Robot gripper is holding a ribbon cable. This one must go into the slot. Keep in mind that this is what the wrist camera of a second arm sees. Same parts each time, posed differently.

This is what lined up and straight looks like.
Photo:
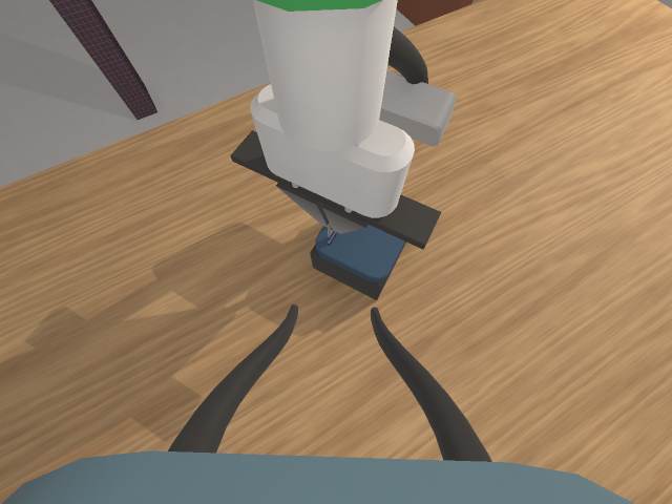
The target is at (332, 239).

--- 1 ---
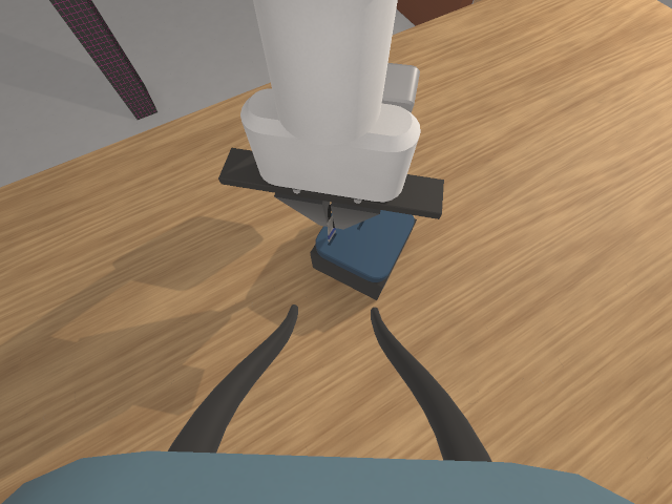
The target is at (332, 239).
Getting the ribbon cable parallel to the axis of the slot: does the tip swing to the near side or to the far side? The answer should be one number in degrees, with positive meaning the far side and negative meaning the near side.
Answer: 0
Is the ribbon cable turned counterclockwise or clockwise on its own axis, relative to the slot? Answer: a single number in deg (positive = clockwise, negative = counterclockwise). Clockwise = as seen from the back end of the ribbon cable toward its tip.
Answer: 0
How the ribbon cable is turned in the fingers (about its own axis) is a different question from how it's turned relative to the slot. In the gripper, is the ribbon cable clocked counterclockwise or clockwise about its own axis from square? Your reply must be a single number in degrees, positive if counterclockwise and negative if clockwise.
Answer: -18
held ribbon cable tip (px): (331, 236)
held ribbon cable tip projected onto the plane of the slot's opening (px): (332, 239)
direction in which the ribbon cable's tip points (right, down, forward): [0.00, 0.41, 0.91]

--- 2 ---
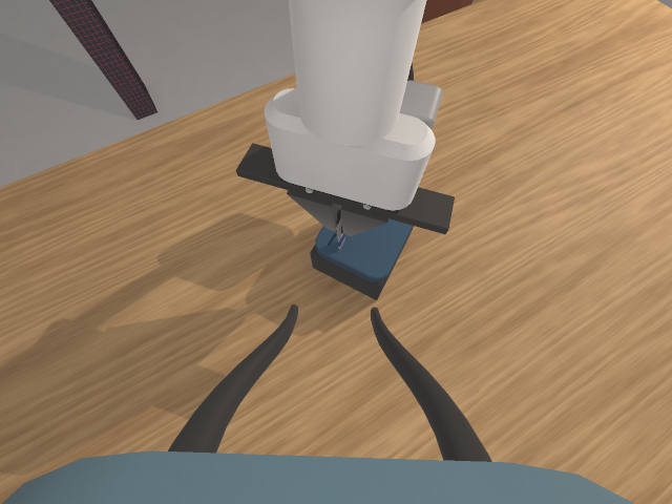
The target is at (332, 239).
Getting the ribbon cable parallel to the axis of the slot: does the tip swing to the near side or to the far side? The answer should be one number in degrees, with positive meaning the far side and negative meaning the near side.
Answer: 8
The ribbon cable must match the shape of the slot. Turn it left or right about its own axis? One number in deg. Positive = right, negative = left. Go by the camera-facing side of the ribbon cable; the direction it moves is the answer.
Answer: -5
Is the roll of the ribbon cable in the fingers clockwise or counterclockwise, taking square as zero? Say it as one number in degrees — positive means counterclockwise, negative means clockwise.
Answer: -6
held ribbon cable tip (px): (342, 244)
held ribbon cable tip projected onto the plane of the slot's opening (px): (342, 244)
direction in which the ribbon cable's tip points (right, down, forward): [0.08, 0.53, 0.84]

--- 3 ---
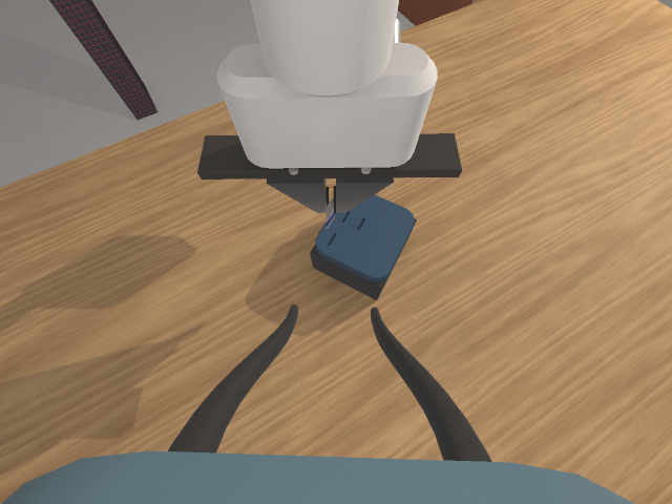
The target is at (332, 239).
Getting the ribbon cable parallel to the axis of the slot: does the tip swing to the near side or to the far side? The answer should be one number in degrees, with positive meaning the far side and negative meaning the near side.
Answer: -2
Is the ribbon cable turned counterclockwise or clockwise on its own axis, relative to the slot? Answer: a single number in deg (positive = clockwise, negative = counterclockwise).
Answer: 0
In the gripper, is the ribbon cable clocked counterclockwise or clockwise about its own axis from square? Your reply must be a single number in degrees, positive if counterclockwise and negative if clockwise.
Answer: -29
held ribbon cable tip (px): (330, 223)
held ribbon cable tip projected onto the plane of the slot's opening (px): (331, 241)
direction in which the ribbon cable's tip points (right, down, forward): [-0.01, 0.37, 0.93]

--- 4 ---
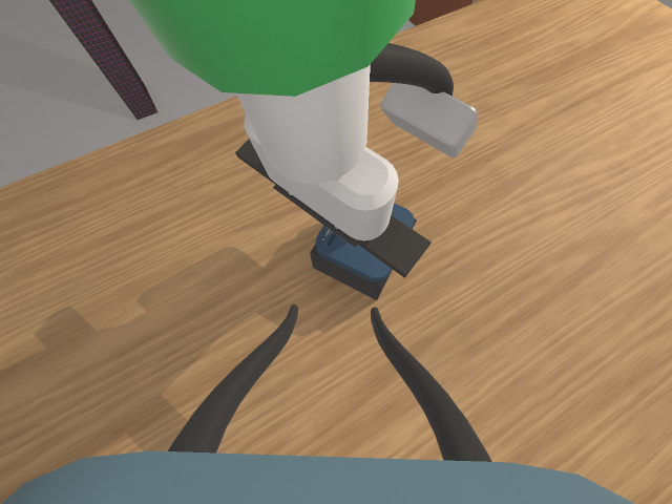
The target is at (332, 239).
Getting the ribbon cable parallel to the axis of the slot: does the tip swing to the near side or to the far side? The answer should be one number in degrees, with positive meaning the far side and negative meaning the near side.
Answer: -8
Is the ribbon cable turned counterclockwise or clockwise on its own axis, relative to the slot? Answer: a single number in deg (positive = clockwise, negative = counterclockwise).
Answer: 10
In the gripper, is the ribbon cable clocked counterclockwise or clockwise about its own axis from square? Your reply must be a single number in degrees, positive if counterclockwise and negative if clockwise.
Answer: 0
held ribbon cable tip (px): (327, 236)
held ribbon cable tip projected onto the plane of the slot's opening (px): (327, 236)
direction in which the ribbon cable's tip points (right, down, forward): [-0.21, 0.29, 0.93]

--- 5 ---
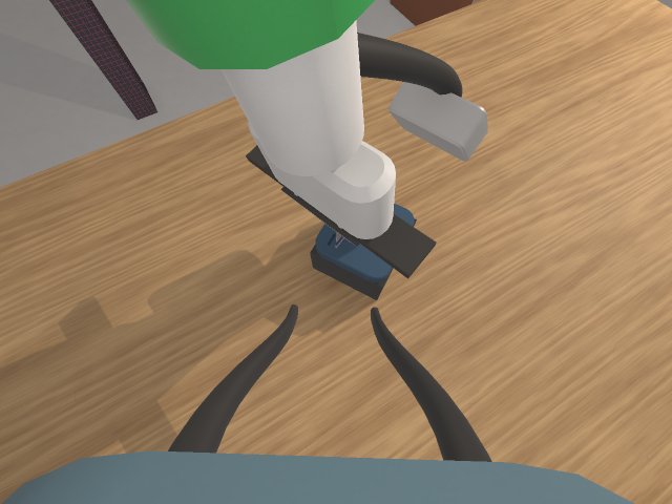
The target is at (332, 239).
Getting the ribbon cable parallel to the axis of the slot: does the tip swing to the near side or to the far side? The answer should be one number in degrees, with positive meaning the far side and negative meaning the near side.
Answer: 0
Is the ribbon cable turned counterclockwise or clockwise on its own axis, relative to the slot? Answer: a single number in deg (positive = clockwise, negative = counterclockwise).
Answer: 8
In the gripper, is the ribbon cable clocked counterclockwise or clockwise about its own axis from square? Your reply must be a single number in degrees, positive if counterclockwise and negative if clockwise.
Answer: 5
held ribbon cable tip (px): (339, 243)
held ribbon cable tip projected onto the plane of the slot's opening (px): (339, 243)
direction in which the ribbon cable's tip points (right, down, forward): [-0.03, 0.41, 0.91]

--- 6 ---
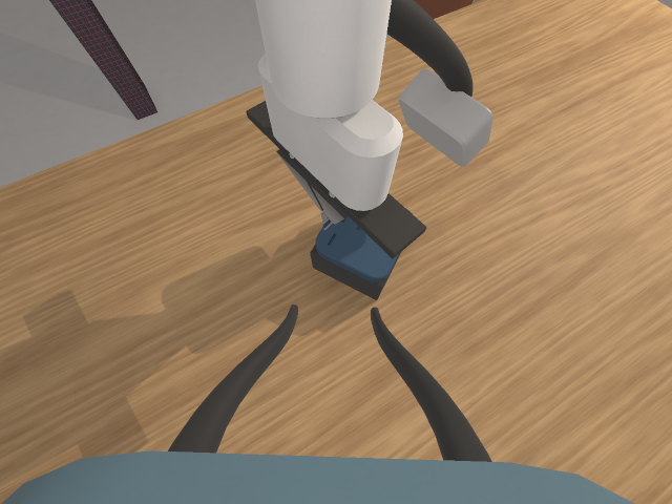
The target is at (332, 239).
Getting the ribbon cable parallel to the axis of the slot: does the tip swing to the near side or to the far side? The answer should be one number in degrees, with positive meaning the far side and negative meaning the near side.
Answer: -5
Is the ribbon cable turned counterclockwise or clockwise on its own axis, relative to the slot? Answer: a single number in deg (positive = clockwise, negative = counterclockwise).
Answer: 15
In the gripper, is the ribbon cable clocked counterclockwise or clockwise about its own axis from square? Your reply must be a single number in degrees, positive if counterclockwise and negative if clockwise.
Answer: 6
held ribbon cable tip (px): (329, 225)
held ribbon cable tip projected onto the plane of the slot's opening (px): (329, 233)
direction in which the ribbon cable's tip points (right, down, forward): [0.05, 0.32, 0.94]

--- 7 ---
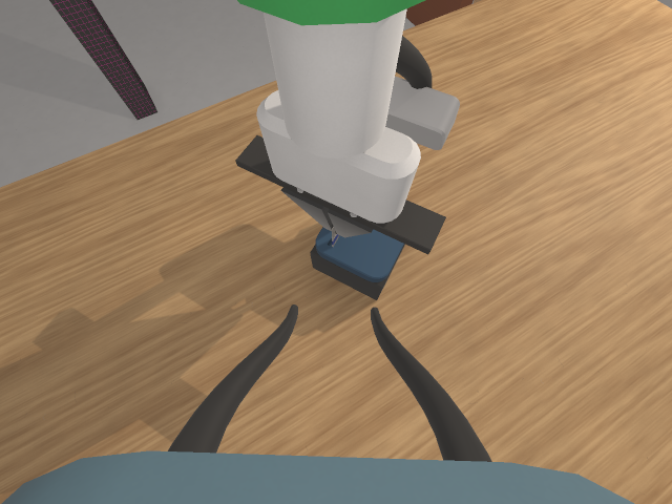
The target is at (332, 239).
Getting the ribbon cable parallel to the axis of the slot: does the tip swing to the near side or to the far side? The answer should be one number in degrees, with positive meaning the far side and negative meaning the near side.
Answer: 0
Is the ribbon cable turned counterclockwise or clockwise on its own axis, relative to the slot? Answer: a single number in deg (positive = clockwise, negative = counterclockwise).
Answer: 0
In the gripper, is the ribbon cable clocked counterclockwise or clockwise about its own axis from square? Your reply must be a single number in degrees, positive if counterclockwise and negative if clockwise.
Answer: 0
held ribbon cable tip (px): (335, 241)
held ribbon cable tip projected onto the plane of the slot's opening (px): (335, 241)
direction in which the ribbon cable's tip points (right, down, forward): [0.00, 0.41, 0.91]
